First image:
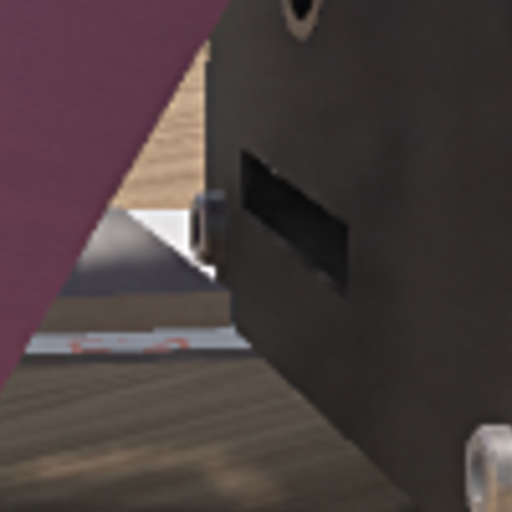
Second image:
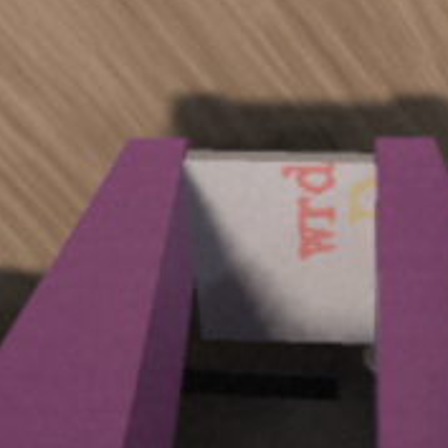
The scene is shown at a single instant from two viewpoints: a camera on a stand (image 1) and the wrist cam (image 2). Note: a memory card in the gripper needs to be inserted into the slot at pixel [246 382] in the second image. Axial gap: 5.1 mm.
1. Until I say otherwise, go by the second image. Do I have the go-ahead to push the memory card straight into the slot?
Not yet. Swing the memory card's back end 3 degrees right, pivoting on its leading end. Move the memory card 5.8 mm left and 3.1 mm closer to the camera. Then push it straight in.
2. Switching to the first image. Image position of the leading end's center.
(177, 265)
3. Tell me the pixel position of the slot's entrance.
(291, 219)
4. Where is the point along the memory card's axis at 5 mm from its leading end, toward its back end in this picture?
(88, 267)
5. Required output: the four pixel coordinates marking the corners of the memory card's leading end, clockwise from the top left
(126, 208), (234, 291), (232, 328), (124, 241)
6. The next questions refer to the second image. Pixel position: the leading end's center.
(289, 335)
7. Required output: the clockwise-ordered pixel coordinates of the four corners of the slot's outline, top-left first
(157, 366), (338, 375), (337, 399), (151, 390)
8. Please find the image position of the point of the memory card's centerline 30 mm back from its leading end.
(280, 169)
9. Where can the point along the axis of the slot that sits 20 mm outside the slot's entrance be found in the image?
(246, 276)
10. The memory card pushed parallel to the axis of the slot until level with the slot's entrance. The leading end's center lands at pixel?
(288, 360)
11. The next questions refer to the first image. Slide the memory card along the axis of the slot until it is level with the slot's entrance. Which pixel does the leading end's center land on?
(267, 262)
